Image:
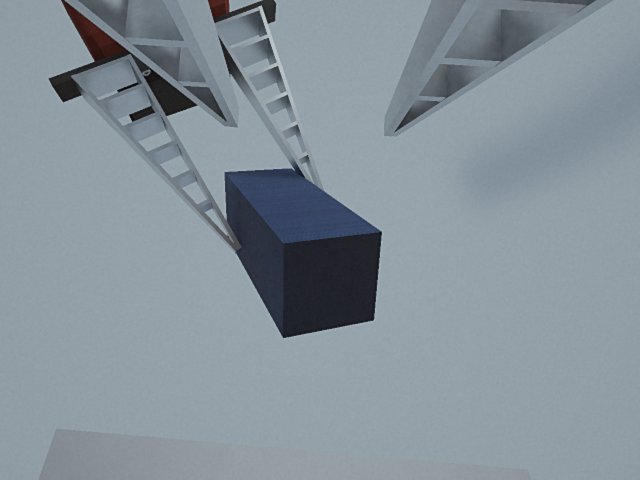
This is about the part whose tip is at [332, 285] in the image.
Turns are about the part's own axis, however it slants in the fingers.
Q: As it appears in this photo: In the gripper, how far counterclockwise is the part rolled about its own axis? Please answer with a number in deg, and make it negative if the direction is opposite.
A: -21
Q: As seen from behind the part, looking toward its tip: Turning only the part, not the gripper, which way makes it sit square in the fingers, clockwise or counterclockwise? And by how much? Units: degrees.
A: clockwise, 21 degrees
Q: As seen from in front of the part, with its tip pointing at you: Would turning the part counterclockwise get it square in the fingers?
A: yes
